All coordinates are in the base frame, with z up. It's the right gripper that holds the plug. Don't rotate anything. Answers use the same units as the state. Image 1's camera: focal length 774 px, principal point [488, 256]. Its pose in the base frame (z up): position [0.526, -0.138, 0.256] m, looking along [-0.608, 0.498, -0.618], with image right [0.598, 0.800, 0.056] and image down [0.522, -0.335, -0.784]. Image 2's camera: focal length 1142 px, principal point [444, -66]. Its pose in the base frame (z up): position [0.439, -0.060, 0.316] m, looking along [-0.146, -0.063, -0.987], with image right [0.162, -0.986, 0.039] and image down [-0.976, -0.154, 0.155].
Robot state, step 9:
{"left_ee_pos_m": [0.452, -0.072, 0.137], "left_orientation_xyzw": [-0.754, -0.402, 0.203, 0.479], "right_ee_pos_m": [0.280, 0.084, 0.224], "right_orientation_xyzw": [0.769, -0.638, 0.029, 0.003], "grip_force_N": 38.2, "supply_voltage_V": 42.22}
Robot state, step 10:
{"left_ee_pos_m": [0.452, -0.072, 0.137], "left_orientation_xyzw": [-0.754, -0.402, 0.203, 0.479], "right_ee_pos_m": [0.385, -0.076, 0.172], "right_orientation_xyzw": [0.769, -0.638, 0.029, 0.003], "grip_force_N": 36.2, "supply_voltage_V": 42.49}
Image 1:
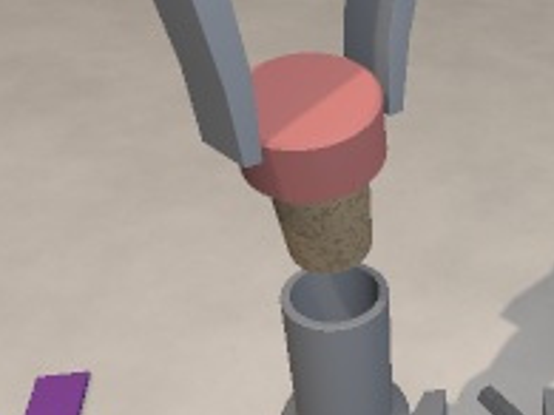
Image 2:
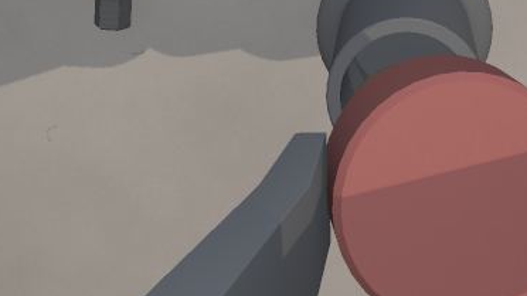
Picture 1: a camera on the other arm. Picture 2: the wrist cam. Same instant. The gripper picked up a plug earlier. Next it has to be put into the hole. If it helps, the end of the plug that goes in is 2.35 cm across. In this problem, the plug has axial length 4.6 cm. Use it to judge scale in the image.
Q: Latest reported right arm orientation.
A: [0.769, -0.638, 0.029, 0.003]

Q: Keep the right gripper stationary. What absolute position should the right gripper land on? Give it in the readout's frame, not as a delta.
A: [0.385, -0.076, 0.172]
